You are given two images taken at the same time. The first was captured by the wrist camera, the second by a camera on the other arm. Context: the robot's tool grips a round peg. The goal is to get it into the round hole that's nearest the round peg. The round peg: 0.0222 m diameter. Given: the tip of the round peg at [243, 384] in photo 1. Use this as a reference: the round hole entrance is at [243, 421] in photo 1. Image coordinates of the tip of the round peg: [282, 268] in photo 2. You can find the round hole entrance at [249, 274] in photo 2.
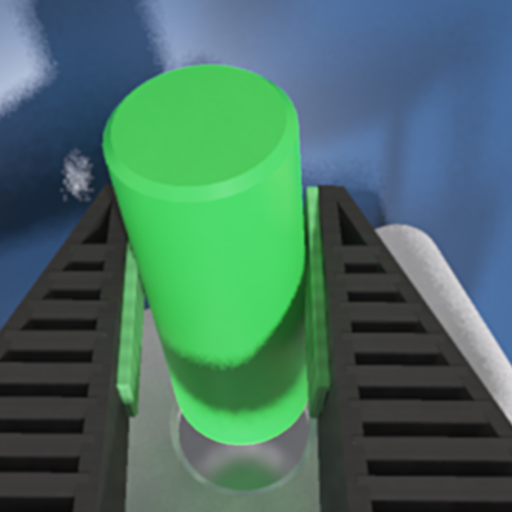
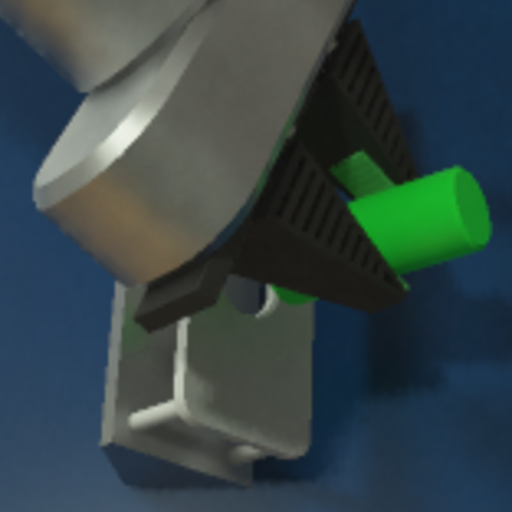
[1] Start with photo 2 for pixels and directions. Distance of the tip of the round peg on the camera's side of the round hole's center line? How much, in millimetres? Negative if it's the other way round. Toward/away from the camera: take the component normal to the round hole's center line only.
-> -1.0

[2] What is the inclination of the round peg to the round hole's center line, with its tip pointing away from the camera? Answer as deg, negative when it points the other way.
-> -7

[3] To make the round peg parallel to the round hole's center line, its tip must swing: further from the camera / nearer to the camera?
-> Further
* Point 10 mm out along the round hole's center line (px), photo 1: [242, 399]
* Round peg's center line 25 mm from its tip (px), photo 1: [228, 296]
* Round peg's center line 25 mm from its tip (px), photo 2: [359, 243]
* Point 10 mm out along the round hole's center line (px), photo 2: [274, 263]
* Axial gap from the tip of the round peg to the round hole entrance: 11.2 mm
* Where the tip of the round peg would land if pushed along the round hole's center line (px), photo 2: [254, 279]
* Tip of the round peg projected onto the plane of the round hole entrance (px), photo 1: [244, 408]

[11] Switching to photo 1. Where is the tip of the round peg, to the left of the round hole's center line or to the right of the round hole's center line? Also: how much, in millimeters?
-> 0.2 mm right

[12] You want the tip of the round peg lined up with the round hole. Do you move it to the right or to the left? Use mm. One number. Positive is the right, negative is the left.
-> -0.2

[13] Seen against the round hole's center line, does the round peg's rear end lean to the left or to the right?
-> Left

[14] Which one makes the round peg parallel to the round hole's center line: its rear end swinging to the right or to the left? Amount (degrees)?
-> 4 degrees right
